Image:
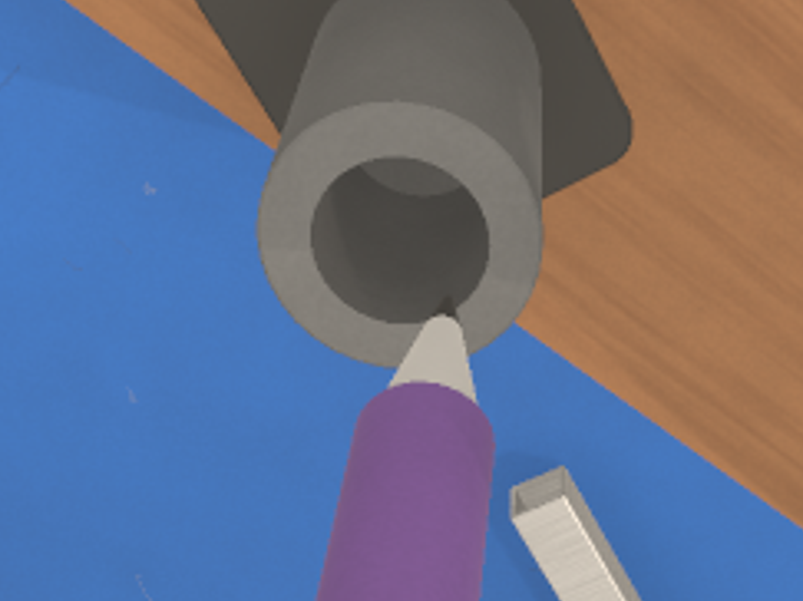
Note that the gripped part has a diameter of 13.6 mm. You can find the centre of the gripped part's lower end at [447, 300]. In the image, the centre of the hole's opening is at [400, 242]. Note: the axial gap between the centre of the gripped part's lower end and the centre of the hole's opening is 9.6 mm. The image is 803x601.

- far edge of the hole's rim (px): [390, 323]
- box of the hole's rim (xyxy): [310, 157, 489, 323]
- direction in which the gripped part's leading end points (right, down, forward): [-0.01, -0.60, 0.80]
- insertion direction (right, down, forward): [-0.05, -0.56, 0.82]
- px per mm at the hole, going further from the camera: 8.2
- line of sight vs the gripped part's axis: 28°
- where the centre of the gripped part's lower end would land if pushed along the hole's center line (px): [451, 265]

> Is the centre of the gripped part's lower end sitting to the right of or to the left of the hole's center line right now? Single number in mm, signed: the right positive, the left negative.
6.0

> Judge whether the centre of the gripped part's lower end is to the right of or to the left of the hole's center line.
right

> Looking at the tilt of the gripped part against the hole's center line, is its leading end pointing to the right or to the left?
right

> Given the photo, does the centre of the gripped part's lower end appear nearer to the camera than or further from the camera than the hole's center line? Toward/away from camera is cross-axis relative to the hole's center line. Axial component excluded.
further

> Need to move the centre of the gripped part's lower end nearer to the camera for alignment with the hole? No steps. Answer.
yes

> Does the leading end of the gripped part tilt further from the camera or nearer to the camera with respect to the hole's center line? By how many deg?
3° nearer

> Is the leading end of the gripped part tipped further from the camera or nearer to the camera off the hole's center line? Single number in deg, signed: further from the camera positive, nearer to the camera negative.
-3
